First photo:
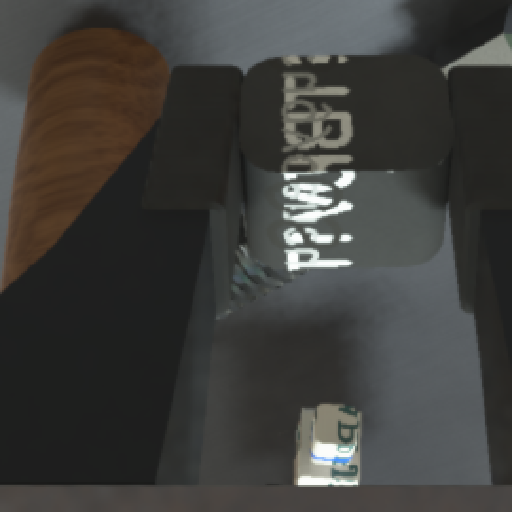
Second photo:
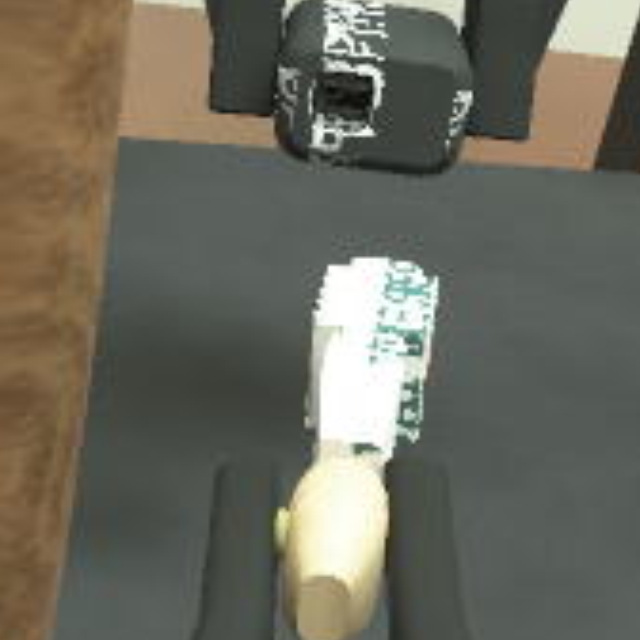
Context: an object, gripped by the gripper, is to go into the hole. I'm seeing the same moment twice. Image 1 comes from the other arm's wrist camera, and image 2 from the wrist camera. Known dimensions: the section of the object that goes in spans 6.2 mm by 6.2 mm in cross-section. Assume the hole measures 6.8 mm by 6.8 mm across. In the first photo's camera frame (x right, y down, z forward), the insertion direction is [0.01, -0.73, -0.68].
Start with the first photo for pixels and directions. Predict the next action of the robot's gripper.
Tilt the object's back end 6° to the right and 5° toward the viewer, pivoting on its tip. Twist it 3° clockwise, as seen from its back end. Move the object 3.0 mm to the left and 1.6 mm toward the viewer. Then guide it straight in.
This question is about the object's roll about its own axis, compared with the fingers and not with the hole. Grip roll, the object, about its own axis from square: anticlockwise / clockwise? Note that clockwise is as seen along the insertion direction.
clockwise
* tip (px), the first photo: (336, 424)
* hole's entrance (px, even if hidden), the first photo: (312, 222)
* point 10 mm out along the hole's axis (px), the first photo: (312, 270)
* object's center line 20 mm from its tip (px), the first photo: (321, 475)
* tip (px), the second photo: (383, 289)
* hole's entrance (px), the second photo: (342, 102)
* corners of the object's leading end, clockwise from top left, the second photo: (351, 253), (423, 262), (415, 325), (345, 316)
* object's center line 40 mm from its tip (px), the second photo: (333, 558)
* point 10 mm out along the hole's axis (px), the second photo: (343, 127)
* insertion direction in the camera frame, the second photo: [-0.01, -0.44, 0.90]
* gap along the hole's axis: 52.1 mm
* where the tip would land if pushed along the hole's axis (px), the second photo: (366, 119)
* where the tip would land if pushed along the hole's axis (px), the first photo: (337, 210)
